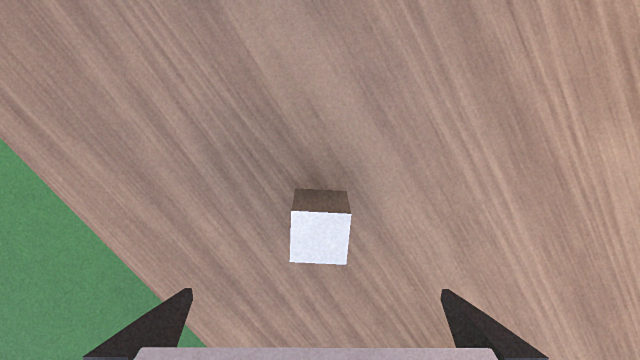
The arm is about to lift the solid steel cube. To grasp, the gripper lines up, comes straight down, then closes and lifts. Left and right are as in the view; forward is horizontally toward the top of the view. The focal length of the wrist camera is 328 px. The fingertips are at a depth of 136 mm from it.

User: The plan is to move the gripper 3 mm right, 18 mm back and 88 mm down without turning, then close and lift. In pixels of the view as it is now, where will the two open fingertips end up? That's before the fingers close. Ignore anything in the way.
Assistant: (246, 228) and (397, 229)

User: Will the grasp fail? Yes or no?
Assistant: No
